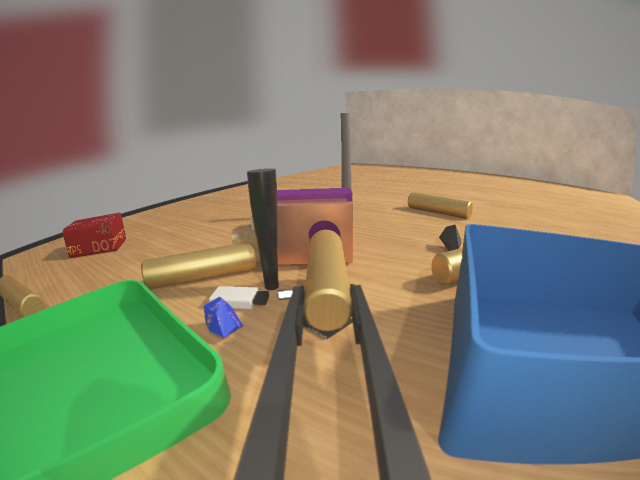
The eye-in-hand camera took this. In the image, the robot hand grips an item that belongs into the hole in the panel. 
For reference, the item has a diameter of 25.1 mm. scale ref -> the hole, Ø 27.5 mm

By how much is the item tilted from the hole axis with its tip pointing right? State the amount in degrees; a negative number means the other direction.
-0.1
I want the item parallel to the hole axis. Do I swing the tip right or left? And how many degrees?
0.1° right
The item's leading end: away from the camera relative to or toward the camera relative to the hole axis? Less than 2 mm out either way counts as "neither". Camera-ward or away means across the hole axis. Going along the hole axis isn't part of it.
neither
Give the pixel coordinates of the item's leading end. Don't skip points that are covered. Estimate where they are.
[325, 244]
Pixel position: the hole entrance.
[324, 235]
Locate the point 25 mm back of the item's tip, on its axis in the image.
[326, 256]
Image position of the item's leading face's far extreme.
[326, 257]
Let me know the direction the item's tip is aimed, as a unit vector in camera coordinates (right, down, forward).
[0.01, -0.33, 0.94]
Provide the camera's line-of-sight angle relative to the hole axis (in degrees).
18.6
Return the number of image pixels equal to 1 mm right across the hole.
1.2
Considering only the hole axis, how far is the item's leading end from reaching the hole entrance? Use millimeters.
Can't tell exactly at this size: about 1 to 29 mm. A closer look would help.
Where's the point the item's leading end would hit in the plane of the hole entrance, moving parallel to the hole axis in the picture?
[325, 235]
